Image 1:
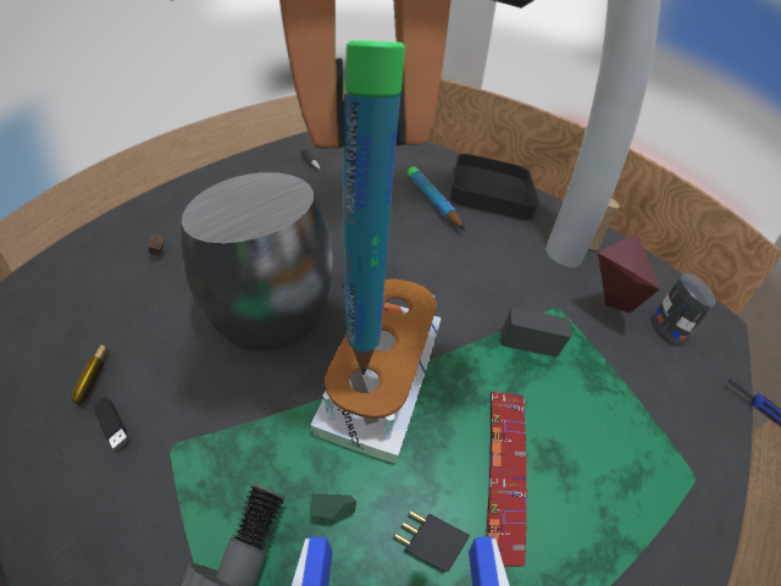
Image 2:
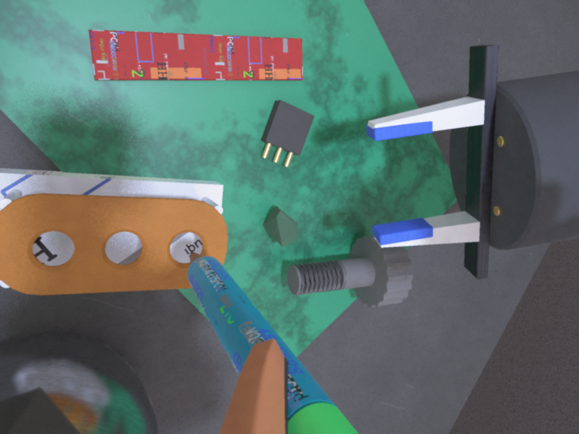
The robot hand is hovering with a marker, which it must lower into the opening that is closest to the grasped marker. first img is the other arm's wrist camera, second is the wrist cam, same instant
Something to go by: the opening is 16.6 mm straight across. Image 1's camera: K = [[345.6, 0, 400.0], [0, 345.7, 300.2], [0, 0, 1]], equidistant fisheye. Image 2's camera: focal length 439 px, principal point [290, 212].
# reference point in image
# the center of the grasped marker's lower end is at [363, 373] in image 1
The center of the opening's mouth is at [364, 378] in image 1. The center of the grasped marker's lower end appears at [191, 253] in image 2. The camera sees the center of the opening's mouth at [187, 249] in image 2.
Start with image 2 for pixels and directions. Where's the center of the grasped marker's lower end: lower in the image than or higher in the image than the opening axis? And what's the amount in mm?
0.4 mm lower
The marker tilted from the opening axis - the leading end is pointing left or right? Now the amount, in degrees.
1 deg right
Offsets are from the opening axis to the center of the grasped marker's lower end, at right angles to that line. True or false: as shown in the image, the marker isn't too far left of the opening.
True
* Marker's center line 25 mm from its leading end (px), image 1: [363, 344]
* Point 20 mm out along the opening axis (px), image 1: [364, 357]
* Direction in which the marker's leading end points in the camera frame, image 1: [-0.09, 0.71, 0.70]
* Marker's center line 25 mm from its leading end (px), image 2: [202, 269]
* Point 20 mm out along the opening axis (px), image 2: [196, 261]
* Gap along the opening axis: 6.0 mm
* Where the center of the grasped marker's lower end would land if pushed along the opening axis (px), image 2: [189, 249]
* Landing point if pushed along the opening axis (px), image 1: [363, 379]
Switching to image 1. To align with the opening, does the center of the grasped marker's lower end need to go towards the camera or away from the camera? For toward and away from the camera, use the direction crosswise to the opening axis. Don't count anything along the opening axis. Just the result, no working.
Away
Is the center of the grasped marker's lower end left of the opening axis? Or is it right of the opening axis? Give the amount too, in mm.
0.6 mm left
